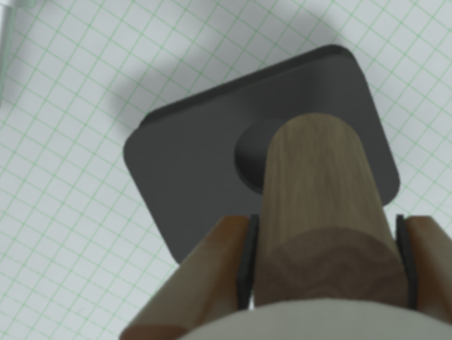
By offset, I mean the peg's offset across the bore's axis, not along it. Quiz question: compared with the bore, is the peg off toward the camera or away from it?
Toward it

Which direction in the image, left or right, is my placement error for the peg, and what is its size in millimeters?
Right, 13.6 mm
